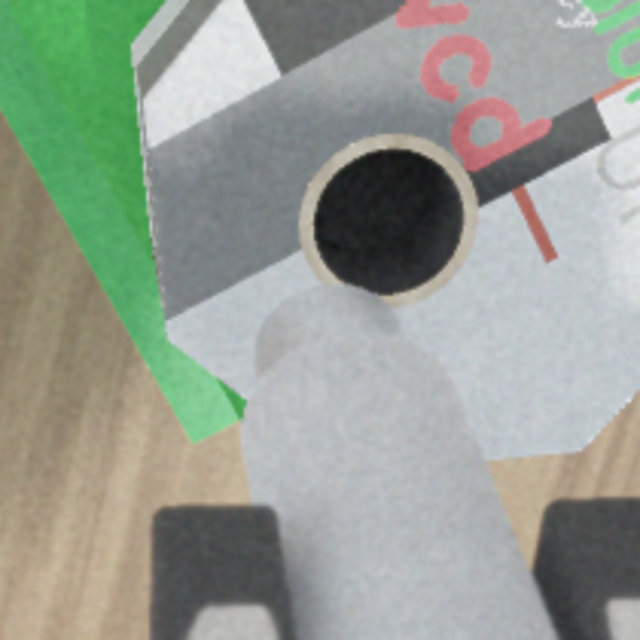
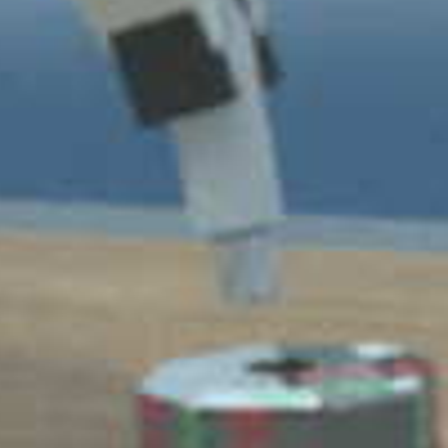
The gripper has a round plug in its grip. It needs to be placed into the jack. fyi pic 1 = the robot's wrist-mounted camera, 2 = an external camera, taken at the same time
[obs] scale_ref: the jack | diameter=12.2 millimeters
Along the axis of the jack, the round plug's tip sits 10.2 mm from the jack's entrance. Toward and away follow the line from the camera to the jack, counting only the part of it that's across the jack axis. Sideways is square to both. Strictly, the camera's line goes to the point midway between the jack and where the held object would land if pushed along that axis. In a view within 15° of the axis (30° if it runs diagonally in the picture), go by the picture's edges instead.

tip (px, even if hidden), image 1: (327, 344)
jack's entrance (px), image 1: (388, 222)
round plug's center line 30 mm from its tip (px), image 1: (385, 549)
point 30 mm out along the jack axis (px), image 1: (462, 341)
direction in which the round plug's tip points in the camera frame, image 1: [-0.01, -0.49, 0.87]
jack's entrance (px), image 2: (282, 366)
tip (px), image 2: (253, 302)
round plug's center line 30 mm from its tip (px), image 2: (222, 134)
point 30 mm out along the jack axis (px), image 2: (272, 196)
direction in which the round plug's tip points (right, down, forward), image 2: [0.14, 0.97, 0.20]
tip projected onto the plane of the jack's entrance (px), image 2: (256, 358)
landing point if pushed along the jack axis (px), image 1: (310, 304)
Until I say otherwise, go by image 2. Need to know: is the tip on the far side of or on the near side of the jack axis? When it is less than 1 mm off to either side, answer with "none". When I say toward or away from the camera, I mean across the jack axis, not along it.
far side
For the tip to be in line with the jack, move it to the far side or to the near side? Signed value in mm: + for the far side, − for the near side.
-7.9
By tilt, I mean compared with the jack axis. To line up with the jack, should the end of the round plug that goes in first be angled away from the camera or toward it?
away
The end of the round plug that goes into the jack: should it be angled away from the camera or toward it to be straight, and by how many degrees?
Away from the camera, 2°
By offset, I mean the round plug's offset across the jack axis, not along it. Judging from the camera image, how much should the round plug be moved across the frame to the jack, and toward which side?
4.4 mm toward the right
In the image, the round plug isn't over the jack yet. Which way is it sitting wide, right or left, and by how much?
Left, 4.4 mm
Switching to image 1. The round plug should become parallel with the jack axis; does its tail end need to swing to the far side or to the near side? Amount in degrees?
near side, 6°
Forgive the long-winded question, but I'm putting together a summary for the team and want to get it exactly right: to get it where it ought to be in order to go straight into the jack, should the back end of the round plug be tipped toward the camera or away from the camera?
Toward
